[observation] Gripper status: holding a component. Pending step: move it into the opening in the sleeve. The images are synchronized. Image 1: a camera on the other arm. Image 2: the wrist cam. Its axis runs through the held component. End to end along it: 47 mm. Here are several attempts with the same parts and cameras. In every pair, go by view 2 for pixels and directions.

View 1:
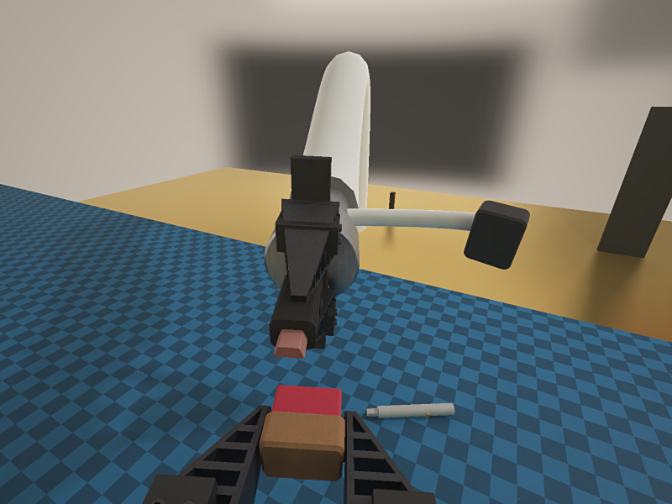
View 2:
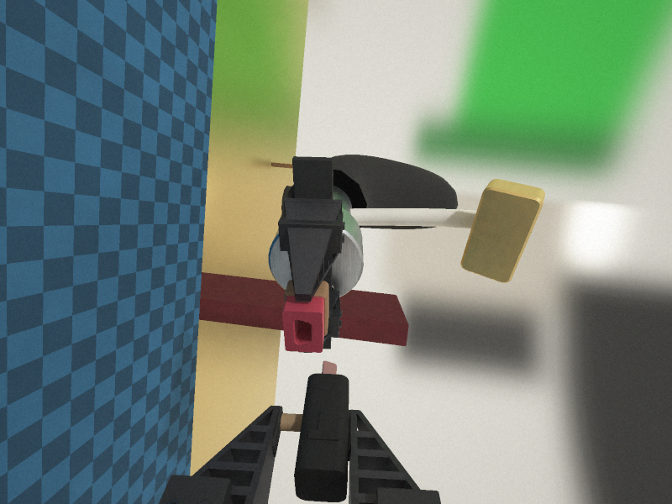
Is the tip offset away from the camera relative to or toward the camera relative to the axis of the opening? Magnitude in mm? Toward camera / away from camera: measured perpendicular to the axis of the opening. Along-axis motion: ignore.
Away, 8.6 mm
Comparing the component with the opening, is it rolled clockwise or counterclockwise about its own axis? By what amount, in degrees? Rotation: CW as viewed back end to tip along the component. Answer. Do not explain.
0 degrees
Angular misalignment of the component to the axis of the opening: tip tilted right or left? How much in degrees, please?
0 degrees
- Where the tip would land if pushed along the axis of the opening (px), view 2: (331, 349)

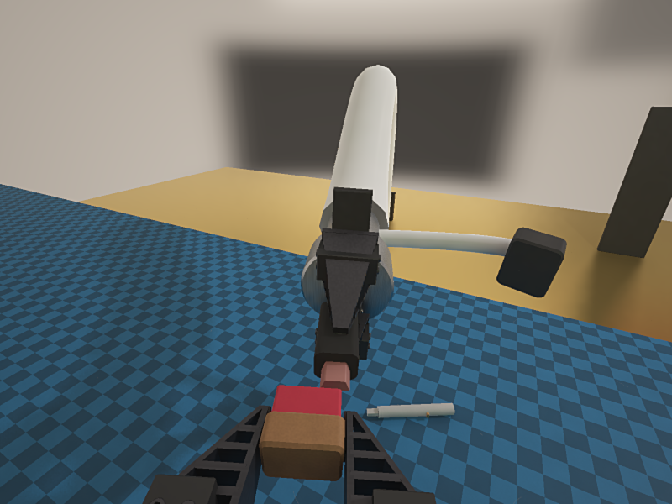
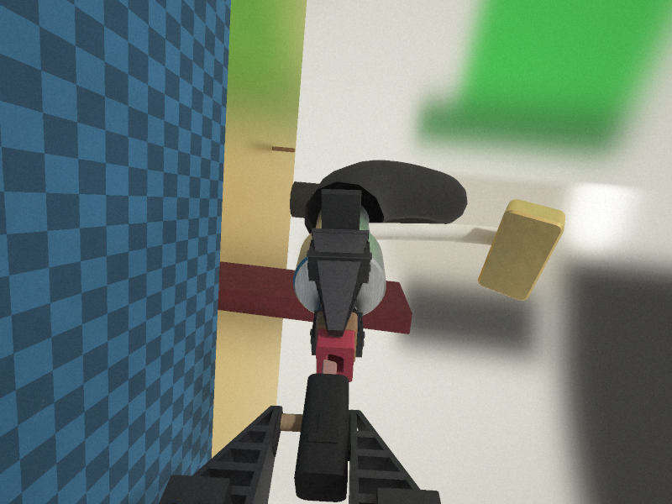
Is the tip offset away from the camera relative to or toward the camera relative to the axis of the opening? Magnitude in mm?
Toward, 9.9 mm
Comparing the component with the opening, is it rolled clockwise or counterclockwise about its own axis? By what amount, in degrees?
0 degrees
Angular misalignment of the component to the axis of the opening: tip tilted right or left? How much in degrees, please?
0 degrees
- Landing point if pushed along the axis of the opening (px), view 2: (331, 351)

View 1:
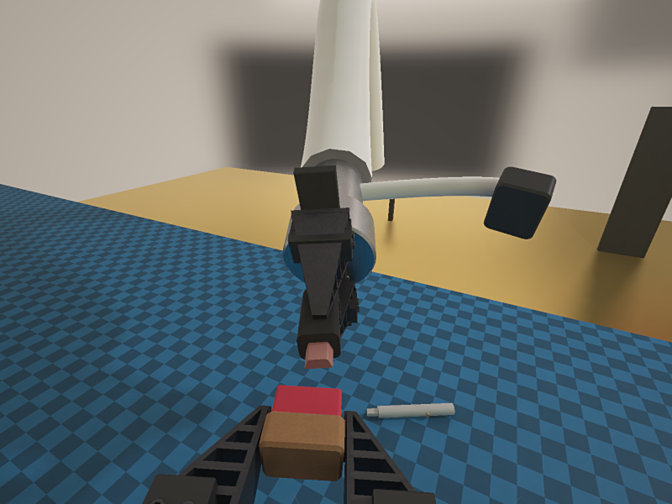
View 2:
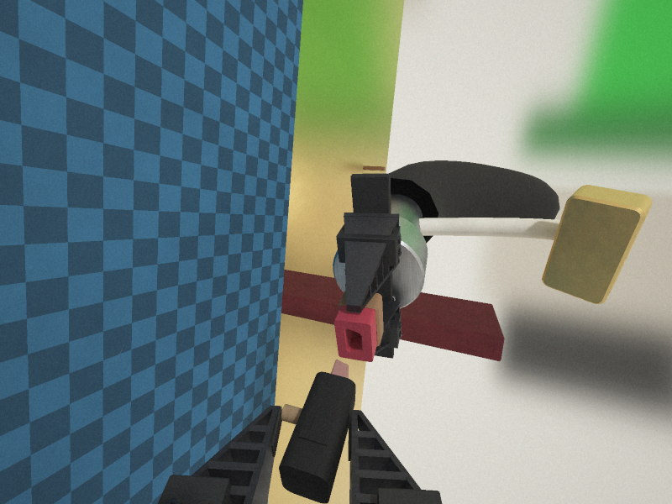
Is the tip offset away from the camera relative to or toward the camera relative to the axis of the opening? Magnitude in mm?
Toward, 1.6 mm
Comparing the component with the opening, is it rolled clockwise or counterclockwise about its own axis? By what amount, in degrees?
Clockwise, 7 degrees
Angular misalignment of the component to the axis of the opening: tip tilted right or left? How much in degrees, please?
Left, 1 degree
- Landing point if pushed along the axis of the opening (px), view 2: (353, 338)

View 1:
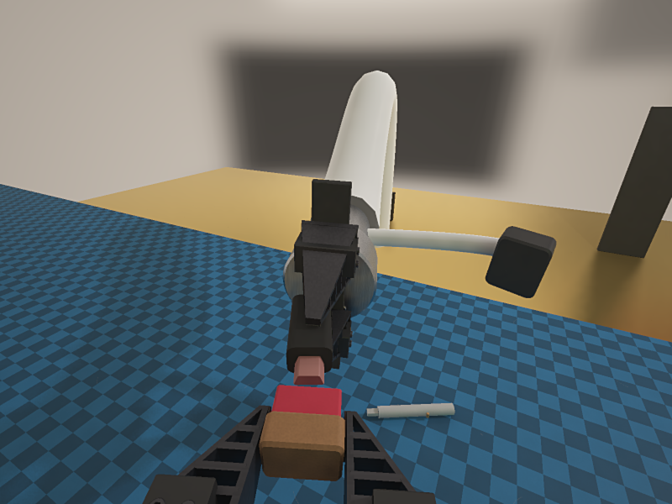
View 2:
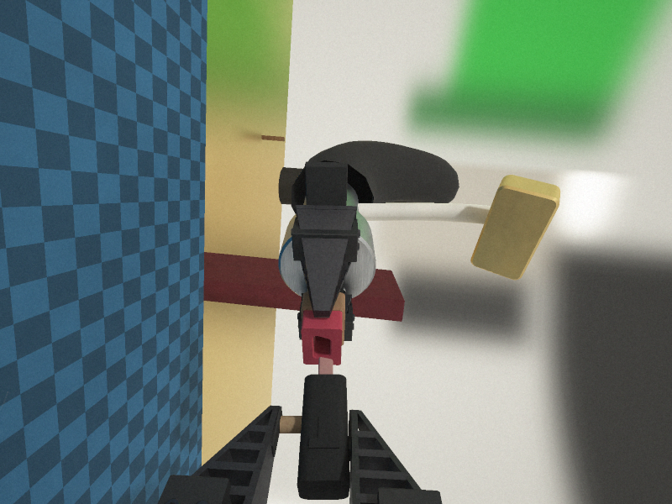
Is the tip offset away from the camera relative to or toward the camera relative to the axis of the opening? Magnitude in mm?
Away, 1.1 mm
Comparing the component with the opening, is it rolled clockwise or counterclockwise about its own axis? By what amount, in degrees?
0 degrees
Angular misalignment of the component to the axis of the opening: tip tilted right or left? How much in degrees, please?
Left, 2 degrees
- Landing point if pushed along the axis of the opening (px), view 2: (326, 349)
